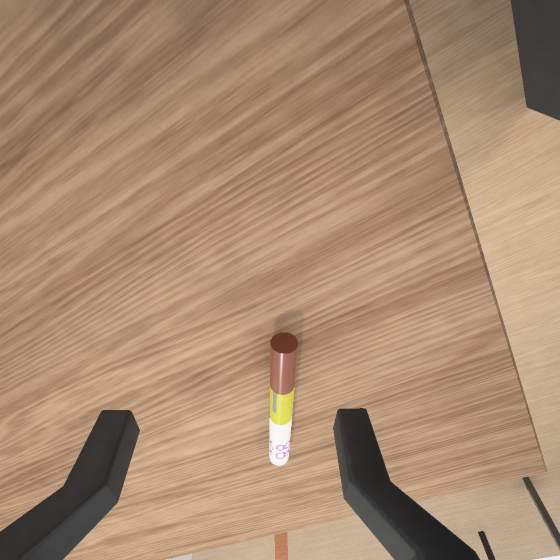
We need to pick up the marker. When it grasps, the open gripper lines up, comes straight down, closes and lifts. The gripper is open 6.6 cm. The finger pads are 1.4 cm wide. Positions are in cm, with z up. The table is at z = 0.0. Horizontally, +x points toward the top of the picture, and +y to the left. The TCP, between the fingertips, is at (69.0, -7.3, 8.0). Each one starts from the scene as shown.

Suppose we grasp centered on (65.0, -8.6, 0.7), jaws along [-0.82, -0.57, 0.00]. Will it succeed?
No.

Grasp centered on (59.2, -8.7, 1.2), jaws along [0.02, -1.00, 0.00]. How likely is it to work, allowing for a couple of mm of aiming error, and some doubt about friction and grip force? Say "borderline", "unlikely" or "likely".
borderline

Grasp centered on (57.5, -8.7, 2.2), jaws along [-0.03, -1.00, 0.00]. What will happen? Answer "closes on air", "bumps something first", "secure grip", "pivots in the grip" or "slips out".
closes on air

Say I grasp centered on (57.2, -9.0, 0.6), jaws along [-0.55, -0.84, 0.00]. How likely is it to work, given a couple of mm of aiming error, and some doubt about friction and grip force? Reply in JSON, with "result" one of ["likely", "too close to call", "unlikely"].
{"result": "likely"}

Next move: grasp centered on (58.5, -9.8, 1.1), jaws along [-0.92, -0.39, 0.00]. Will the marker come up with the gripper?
No.
